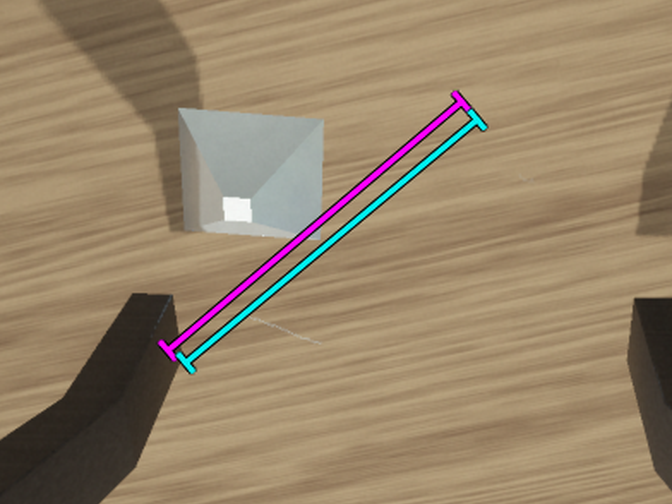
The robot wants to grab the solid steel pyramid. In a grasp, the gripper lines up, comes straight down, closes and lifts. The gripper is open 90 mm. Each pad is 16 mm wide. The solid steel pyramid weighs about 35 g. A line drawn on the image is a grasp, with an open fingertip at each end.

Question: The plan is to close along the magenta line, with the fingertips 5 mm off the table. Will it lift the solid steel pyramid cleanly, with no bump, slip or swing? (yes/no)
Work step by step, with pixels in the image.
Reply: Open fingertips: [167, 350] and [461, 101]
Way in: clear.
The fingers overlap it by 5 mm from their tips.
They meet a corner or a slope.
That's too steep for friction to hold.
Answer: no
